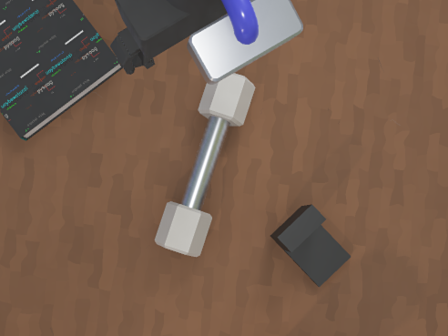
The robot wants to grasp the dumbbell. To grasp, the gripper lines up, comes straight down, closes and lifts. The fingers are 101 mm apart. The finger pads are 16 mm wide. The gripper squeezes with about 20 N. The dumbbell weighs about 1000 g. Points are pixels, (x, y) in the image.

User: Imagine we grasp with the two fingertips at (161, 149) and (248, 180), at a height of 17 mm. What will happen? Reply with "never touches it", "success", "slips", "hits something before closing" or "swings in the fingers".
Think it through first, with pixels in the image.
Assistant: Way in: clear.
The fingers overlap it by 18 mm from their tips.
Width at the pads: 23 mm
Once gripped, the pads press on it head-on.
Weight: about 1000 g
Center of mass: (205, 163), 0 mm horizontally from the middle of where it's gripped
The pads can hold that.
Answer: success
